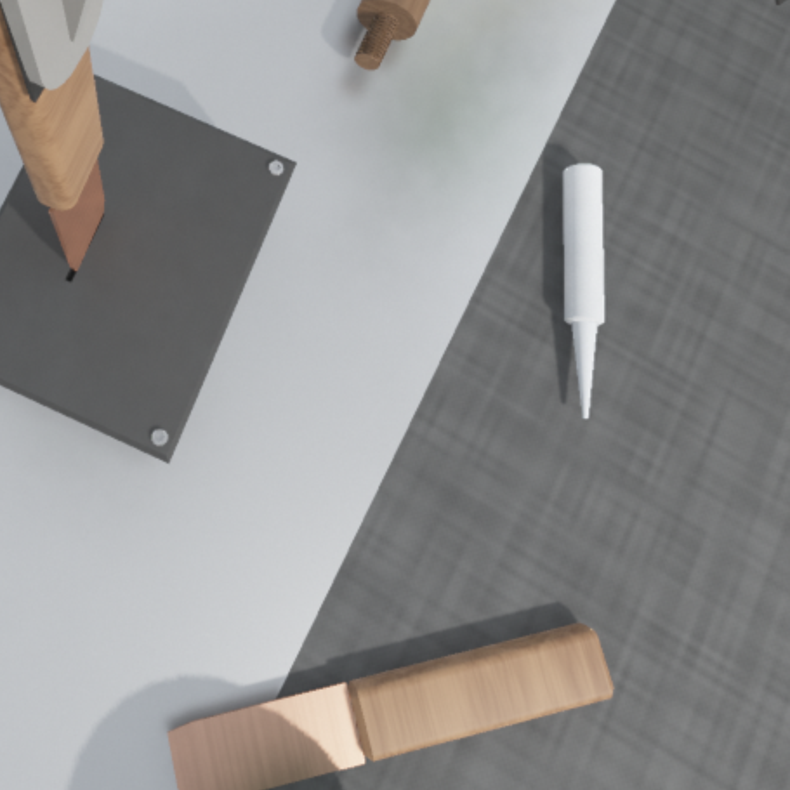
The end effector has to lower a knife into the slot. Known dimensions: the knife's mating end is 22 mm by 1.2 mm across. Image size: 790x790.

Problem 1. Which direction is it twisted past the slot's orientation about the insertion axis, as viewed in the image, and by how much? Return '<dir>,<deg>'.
counterclockwise,2
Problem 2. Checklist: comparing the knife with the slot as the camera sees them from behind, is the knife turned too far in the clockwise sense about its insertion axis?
No
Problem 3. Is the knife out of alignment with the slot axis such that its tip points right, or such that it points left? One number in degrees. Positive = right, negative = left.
+2
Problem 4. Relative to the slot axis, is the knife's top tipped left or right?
Left
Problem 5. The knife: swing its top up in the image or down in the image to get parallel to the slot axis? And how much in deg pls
3 deg down
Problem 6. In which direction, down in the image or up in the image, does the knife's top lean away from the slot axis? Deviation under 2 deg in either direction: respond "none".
Up
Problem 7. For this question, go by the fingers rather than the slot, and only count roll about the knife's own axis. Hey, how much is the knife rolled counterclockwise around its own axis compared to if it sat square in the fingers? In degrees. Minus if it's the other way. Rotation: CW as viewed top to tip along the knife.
+5
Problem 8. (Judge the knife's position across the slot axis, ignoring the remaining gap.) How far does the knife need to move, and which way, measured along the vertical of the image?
1 mm toward the bottom
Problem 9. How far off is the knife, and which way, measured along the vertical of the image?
1 mm toward the top
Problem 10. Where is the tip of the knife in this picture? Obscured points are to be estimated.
(89, 241)
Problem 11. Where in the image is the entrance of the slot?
(85, 246)
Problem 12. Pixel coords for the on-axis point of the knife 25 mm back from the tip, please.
(82, 213)
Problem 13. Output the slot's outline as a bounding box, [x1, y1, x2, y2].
[64, 211, 104, 282]
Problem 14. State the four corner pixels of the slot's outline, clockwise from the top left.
(98, 211), (104, 213), (71, 282), (64, 279)
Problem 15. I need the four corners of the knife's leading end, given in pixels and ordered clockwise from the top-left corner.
(101, 212), (103, 212), (77, 270), (75, 269)
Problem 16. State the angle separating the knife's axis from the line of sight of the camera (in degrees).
17
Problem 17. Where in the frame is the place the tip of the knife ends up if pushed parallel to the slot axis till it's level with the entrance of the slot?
(90, 242)
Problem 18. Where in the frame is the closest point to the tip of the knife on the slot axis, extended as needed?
(84, 245)
